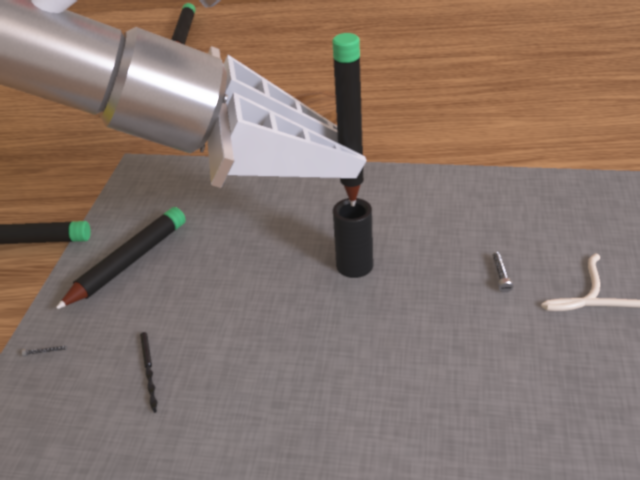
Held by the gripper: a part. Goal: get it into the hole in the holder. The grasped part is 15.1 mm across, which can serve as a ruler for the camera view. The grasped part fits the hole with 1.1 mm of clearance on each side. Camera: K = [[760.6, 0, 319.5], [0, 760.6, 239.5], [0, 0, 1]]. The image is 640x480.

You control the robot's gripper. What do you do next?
It's lined up and straight, so push it straight in.
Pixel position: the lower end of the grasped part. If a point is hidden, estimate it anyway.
(353, 205)
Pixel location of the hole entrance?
(352, 209)
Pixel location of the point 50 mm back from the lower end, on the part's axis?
(350, 140)
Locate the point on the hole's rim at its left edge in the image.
(339, 209)
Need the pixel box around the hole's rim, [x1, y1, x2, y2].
[339, 201, 365, 217]
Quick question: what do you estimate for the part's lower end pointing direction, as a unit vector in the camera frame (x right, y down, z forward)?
[0.06, 0.77, 0.64]
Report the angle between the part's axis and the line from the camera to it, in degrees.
53°
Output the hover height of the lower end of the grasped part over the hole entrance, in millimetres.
2.5 mm
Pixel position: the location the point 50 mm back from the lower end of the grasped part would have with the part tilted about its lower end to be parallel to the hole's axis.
(350, 140)
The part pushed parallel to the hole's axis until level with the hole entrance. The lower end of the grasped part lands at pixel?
(353, 208)
